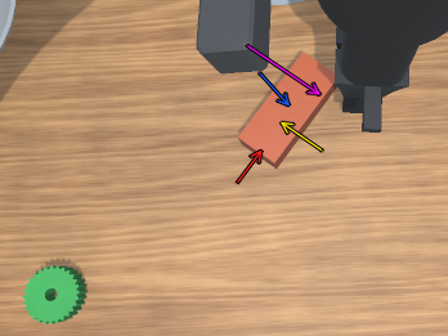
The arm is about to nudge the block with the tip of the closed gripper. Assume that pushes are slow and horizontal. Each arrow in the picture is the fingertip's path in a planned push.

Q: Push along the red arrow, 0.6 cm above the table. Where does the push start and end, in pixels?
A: From (237, 182) to (260, 151)

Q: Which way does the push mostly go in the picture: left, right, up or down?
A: up

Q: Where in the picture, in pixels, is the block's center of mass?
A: (289, 110)

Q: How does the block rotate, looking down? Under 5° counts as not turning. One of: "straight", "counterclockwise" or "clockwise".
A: straight
